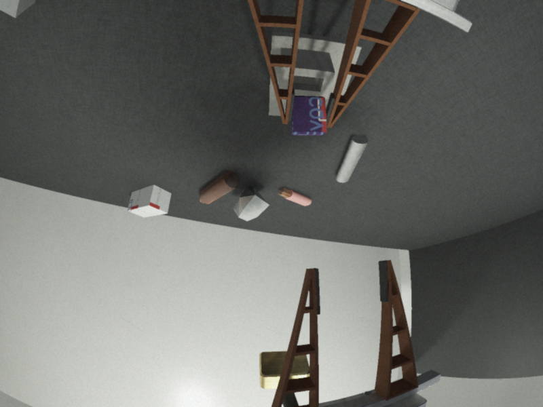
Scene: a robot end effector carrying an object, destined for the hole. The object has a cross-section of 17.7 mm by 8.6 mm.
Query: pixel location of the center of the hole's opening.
(305, 83)
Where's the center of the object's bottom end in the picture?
(307, 97)
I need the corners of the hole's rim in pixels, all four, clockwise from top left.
(289, 75), (324, 78), (320, 91), (287, 88)
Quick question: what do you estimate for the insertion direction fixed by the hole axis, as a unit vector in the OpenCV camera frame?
[0.03, -0.93, 0.36]
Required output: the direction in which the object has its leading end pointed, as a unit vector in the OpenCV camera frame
[-0.03, -0.98, -0.20]
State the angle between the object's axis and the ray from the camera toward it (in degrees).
75°
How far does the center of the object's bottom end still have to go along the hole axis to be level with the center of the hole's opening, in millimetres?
12.8 mm
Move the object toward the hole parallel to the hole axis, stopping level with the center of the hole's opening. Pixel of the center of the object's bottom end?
(305, 83)
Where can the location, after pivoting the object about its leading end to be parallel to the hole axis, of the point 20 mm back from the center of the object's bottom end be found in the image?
(309, 124)
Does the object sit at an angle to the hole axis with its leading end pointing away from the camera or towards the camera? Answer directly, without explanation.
Towards
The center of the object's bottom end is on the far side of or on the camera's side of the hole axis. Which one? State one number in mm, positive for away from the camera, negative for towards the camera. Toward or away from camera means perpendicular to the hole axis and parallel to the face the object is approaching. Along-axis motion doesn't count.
-0.2
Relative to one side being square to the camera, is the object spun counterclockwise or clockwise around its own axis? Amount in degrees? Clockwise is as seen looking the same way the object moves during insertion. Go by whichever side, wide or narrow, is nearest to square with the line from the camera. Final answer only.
Clockwise, 11°
